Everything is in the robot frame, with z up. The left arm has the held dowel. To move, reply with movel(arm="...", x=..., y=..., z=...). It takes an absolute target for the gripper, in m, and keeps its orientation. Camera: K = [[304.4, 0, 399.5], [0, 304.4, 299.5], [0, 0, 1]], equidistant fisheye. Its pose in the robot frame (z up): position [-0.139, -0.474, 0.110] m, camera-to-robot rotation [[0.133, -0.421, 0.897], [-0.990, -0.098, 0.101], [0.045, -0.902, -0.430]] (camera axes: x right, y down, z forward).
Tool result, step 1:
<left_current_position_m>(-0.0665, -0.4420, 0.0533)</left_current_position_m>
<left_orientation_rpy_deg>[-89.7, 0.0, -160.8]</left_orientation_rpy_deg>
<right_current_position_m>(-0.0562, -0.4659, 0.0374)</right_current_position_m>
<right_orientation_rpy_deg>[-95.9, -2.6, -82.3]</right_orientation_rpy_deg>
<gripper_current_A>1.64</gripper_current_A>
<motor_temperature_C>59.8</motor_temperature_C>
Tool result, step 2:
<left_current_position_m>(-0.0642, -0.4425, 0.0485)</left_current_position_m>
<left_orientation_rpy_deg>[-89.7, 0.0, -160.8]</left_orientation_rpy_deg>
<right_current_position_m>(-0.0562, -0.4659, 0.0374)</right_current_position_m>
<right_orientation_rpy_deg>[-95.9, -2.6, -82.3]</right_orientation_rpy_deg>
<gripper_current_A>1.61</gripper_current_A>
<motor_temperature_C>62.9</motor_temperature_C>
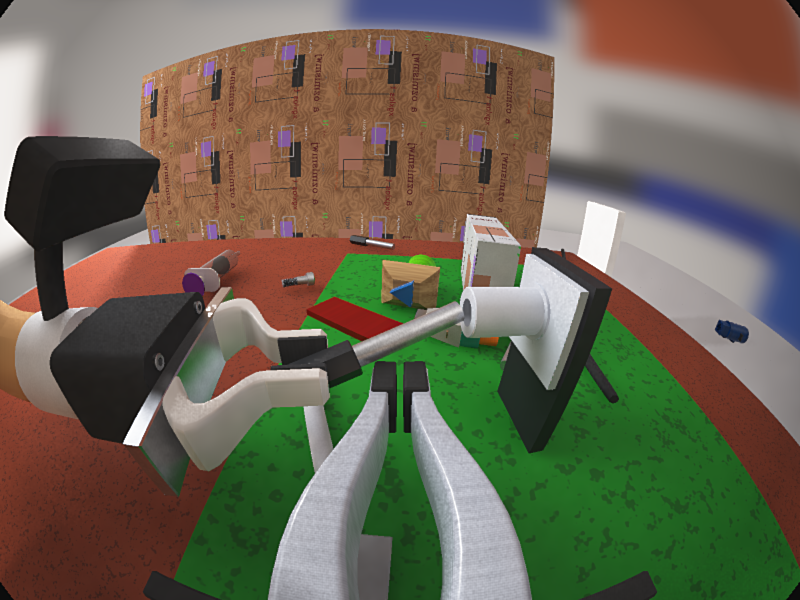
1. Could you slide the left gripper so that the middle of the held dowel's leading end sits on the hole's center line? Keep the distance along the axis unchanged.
movel(arm="left", x=-0.0652, y=-0.4427, z=0.0485)
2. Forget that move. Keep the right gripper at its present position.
movel(arm="right", x=-0.0562, y=-0.4659, z=0.0374)
